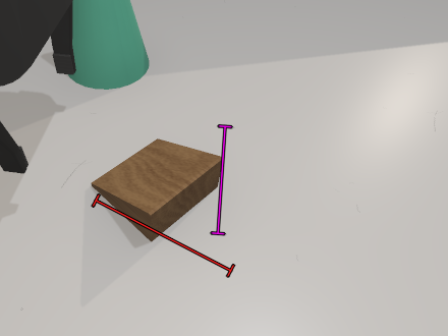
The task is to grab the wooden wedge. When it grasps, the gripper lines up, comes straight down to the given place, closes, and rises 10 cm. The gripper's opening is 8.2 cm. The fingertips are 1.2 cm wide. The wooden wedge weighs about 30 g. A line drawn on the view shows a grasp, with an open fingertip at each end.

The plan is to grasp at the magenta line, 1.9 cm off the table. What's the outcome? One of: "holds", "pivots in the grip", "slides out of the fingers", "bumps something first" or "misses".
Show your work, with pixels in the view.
Open fingertips: (217, 233) and (225, 126)
Way in: clear.
The fingers overlap it by 0.9 cm from their tips.
They meet a corner or a slope.
That's too steep for friction to hold.
Answer: slides out of the fingers
